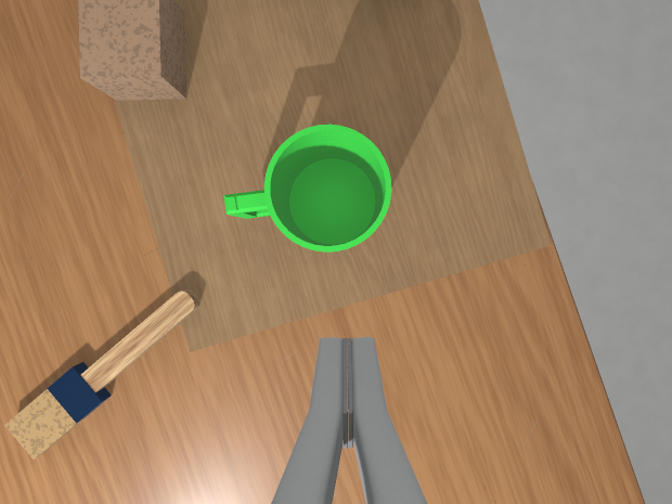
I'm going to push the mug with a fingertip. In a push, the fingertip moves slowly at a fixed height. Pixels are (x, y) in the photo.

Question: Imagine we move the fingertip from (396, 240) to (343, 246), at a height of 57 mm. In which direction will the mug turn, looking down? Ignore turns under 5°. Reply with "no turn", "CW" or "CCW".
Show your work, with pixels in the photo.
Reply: In the photo, it goes mostly left.
The center of mass is at (322, 198). Projected to the push's height, it's at (320, 194).
The push's line passes below the center of mass.
Pushing left, below the center of mass, turns it clockwise.
Answer: CW
